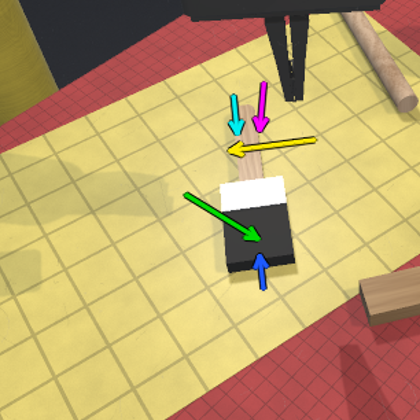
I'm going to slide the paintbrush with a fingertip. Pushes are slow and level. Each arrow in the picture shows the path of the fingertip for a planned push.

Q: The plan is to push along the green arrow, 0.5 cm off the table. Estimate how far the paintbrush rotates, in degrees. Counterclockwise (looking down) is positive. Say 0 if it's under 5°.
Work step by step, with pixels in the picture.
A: The push goes from (186, 195) to (257, 238).
In the picture, it goes mostly right.
The center of mass is at (253, 193).
The push's line passes below the center of mass.
Pushing right, below the center of mass, turns it counterclockwise.
Answer: 18
